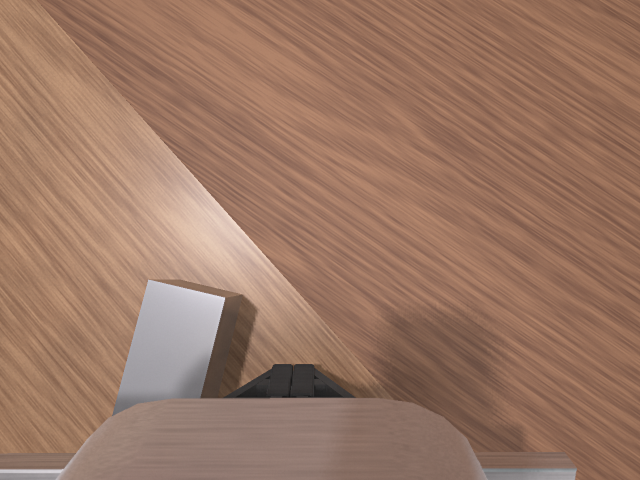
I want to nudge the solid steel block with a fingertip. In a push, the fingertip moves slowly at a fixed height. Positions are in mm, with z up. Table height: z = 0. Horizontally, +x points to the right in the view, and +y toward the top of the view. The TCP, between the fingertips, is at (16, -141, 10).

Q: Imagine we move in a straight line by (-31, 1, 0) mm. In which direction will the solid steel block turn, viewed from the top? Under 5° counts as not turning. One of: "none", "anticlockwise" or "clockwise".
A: clockwise

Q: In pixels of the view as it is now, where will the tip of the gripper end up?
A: (198, 369)

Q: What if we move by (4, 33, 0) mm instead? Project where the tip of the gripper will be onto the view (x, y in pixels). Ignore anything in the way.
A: (306, 272)
